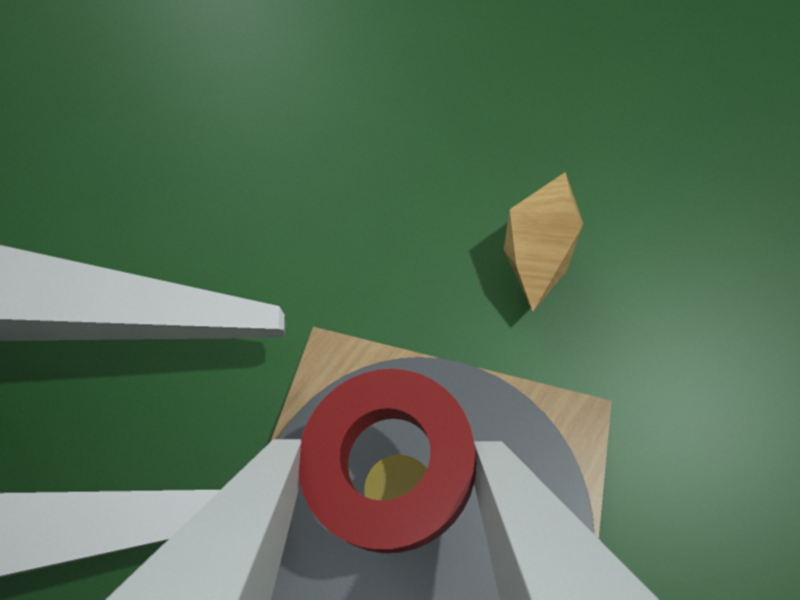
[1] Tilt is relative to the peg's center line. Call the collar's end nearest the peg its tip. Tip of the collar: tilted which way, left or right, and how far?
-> 10.4° to the right
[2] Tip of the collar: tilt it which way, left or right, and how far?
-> 10.4° to the left
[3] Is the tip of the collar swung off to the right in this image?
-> Yes.
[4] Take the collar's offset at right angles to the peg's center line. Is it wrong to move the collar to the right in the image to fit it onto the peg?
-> No
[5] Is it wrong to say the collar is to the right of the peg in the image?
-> Yes
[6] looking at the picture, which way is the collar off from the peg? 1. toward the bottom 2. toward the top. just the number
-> 2
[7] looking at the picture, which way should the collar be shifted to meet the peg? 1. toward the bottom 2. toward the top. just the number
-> 1
